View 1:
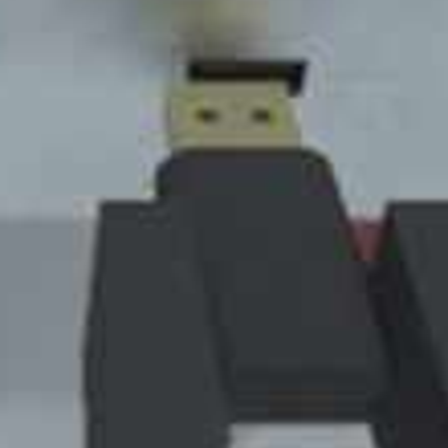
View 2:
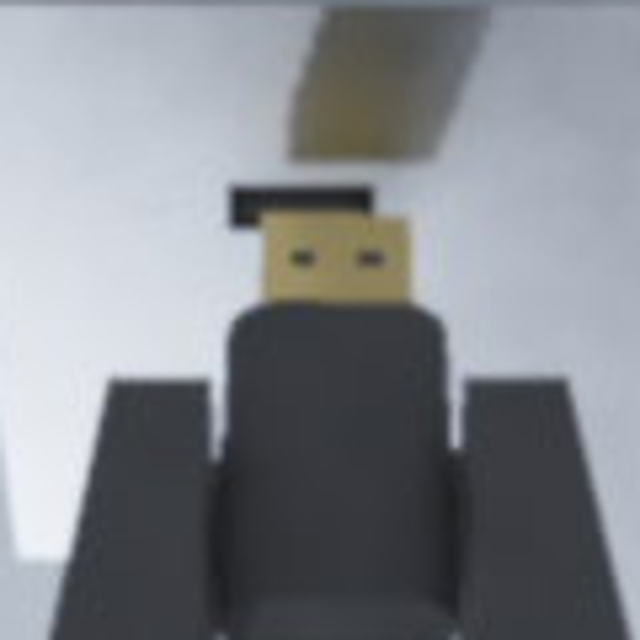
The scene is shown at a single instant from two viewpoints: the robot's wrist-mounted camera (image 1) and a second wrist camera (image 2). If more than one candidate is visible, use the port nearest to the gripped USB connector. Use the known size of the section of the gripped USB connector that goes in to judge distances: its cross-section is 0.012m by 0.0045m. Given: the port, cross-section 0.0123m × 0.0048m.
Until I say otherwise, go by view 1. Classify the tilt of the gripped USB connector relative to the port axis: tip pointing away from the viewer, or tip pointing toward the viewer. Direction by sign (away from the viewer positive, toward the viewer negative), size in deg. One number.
+2
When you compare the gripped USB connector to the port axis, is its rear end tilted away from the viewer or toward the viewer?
Toward
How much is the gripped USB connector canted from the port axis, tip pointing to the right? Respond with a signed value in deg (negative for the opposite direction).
-1
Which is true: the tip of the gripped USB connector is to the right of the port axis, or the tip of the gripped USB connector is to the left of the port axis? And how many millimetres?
Left, 2.8 mm
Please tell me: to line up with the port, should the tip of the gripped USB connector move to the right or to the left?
Right
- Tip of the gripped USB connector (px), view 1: (222, 100)
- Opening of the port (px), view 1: (246, 78)
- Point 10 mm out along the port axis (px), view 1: (261, 139)
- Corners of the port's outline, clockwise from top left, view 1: (188, 59), (310, 59), (302, 96), (183, 96)
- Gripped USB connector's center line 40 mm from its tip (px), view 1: (295, 379)
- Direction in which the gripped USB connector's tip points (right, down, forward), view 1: [0.00, -0.66, 0.75]
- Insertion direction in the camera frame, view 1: [0.00, -0.69, 0.73]
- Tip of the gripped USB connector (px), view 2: (336, 234)
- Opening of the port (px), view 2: (300, 207)
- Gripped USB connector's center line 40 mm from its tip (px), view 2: (337, 608)
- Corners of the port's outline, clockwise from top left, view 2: (225, 183), (375, 183), (374, 231), (227, 231)
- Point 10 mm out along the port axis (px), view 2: (299, 282)
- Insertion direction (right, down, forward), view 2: [0.00, -0.71, 0.71]
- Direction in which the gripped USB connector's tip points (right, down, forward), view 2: [0.00, -0.73, 0.68]
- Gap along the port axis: 3.7 mm
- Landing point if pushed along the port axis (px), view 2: (336, 207)
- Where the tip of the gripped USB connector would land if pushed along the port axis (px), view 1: (217, 78)
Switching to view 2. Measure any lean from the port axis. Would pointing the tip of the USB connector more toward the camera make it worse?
Yes
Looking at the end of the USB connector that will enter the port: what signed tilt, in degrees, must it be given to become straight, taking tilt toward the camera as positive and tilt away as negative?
-2°
